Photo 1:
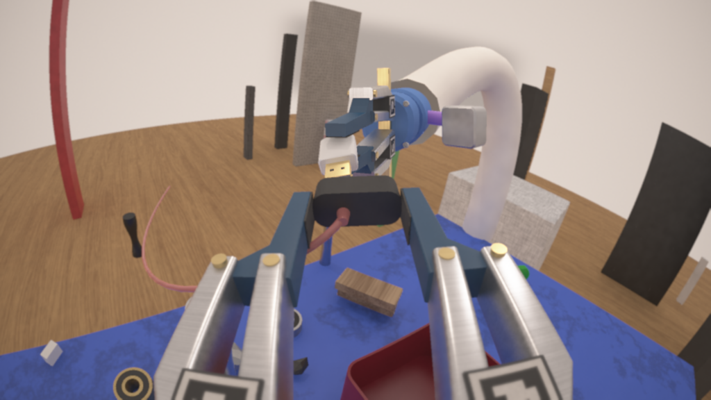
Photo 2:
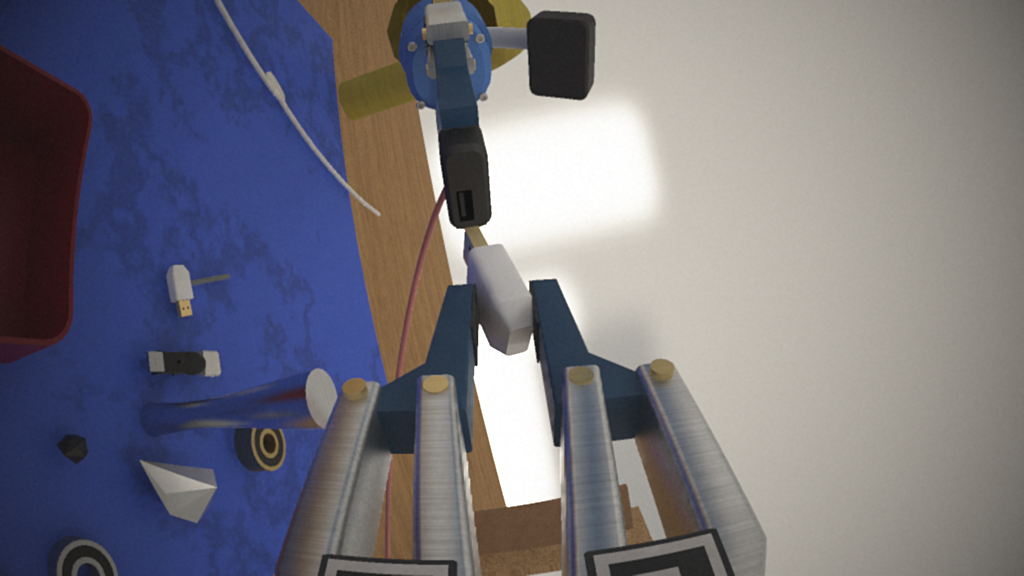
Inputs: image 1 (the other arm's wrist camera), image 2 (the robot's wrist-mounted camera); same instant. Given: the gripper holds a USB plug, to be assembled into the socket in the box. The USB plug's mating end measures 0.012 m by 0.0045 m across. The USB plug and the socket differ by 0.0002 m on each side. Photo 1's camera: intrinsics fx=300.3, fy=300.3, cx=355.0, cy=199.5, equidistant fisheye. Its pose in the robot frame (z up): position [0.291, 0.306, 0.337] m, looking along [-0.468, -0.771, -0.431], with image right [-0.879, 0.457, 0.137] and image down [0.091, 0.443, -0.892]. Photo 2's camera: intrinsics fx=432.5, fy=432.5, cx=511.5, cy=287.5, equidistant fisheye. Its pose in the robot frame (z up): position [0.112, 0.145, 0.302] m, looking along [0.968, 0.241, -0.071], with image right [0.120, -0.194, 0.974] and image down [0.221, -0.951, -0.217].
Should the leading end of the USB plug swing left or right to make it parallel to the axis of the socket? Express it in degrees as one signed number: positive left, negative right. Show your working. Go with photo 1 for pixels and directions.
Leading end at (338, 180)
30 mm back along its center line: (338, 146)
If it were straight, that would be at (340, 157)
The difference has a component of 2.3 px left
At about 1.82 px/mm, that's 2.3 / 1.82 = 1.3 mm
Its tail end leans asin(1.3 / 30) = 2° that way, so its leading end points right
Answer: 2
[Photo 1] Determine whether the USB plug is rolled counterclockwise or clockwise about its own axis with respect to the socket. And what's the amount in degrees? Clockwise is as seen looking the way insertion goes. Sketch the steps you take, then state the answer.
Across its leading end, its midline runs from (325, 182) to (351, 177)
Matched to the socket, that would run from (325, 180) to (351, 179)
So it's rolled about 9° clockwise
Answer: Clockwise, 9°
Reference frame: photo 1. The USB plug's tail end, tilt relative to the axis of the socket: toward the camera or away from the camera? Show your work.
Leading end at (338, 180)
30 mm back along its center line: (338, 146)
If it were straight, that would be at (340, 157)
The difference has a component of 10.4 px toward the camera
At about 1.71 px/mm, that's 10.4 / 1.71 = 6.1 mm
Its tail end leans asin(6.1 / 30) = 12° that way, so its leading end points away from the camera
Answer: Toward
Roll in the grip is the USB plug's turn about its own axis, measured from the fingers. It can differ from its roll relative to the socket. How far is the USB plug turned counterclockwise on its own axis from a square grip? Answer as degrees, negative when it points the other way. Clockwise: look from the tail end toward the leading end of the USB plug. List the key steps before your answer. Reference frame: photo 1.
Across its leading end, its midline runs from (325, 182) to (351, 177)
Square in the fingers, that would run from (325, 180) to (351, 179)
So it's rolled about 9° clockwise
Answer: -9
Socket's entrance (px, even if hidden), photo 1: (344, 193)
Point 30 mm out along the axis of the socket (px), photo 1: (345, 166)
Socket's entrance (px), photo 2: (465, 206)
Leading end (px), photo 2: (470, 241)
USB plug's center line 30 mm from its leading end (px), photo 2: (507, 316)
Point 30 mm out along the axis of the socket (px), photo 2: (476, 273)
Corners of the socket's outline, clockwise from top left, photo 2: (455, 191), (471, 189), (474, 219), (459, 222)
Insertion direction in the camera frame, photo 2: [-0.17, -0.74, 0.65]
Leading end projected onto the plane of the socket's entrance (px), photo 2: (466, 213)
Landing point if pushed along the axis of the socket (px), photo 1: (337, 194)
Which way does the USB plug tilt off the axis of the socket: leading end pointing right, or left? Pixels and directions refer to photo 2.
Left
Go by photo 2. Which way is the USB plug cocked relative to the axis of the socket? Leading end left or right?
Left
